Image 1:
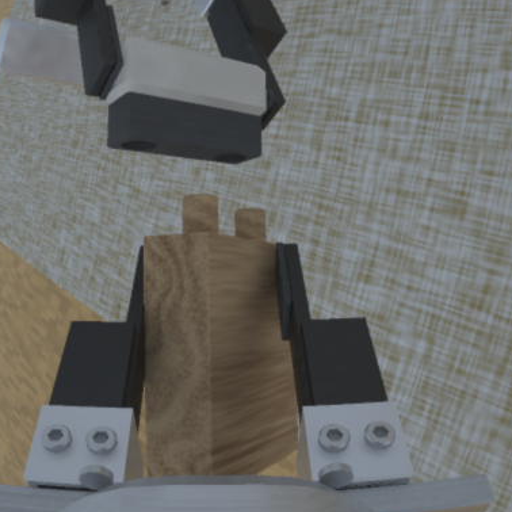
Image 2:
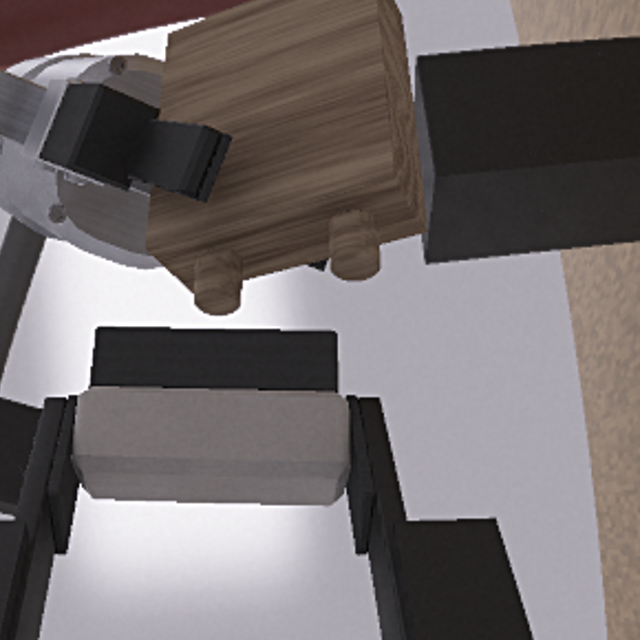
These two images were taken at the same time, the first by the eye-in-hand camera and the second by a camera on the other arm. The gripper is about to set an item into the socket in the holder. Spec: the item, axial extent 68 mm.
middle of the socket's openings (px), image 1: (186, 152)
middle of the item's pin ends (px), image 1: (226, 203)
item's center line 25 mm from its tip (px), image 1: (228, 301)
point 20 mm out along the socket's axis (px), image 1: (187, 231)
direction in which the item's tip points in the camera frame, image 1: [-0.01, -0.99, 0.16]
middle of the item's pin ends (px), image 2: (284, 288)
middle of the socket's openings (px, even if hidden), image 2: (216, 346)
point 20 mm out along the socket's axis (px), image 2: (221, 246)
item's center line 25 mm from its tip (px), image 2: (284, 175)
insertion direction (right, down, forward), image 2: [-0.03, 0.86, -0.51]
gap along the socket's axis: 12.3 mm
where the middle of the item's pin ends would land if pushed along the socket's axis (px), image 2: (284, 350)
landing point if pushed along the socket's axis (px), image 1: (226, 156)
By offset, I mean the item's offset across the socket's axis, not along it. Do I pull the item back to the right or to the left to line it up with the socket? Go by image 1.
left
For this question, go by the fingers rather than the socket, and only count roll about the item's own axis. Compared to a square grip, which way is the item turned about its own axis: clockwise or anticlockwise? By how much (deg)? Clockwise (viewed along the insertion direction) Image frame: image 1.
29 degrees anticlockwise
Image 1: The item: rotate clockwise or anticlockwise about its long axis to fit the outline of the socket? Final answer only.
anticlockwise
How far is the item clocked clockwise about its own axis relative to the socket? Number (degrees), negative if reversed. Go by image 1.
27
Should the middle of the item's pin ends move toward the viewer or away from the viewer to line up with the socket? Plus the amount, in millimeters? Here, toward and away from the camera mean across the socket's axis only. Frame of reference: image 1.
4.9 mm toward
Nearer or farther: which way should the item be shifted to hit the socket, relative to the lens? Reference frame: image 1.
Nearer
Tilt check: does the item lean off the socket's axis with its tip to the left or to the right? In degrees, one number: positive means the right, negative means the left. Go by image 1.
0
